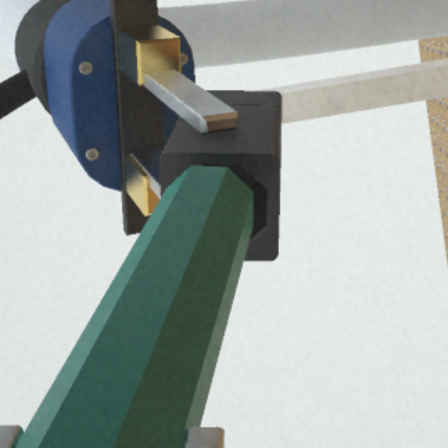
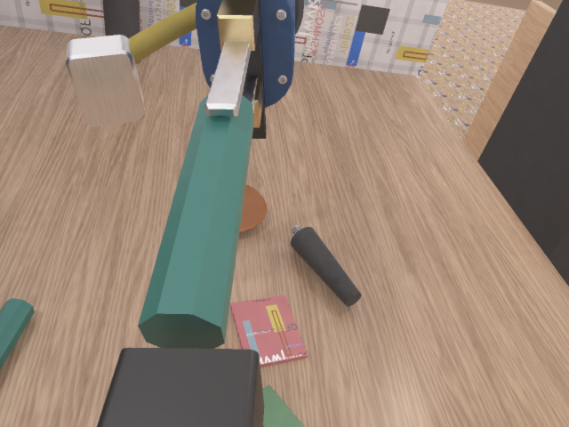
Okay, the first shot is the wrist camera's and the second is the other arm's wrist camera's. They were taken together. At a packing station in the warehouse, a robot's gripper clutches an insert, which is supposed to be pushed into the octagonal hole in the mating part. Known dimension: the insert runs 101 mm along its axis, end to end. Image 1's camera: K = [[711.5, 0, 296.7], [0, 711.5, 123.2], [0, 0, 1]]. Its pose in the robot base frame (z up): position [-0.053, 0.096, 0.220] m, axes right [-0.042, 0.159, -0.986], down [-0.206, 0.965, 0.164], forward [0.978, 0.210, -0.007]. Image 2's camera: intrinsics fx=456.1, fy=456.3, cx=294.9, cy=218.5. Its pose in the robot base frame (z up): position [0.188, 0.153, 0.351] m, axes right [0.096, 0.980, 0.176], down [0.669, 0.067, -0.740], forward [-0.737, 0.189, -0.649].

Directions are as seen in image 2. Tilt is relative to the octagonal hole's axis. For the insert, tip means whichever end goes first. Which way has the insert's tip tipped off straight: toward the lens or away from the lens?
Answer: Away from the lens, by 4.0°.

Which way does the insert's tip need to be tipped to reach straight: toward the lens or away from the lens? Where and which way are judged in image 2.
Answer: Toward the lens, by 4.0°.
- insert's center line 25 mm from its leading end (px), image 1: [189, 256]
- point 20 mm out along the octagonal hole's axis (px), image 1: [212, 243]
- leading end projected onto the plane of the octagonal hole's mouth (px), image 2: [172, 378]
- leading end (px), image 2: [182, 334]
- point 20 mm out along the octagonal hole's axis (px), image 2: [210, 313]
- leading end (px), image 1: [210, 206]
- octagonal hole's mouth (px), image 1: [220, 208]
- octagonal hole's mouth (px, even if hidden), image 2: [198, 381]
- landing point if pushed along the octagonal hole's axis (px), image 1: [215, 186]
